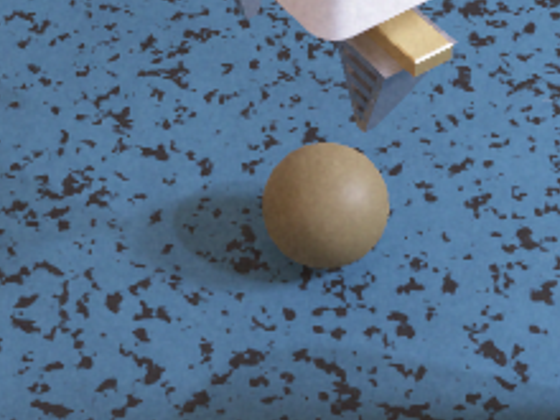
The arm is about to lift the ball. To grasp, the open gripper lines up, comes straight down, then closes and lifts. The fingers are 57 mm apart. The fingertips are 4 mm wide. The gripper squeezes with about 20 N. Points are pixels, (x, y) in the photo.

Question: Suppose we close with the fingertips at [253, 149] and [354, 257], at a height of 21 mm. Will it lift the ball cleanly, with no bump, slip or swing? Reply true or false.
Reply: true
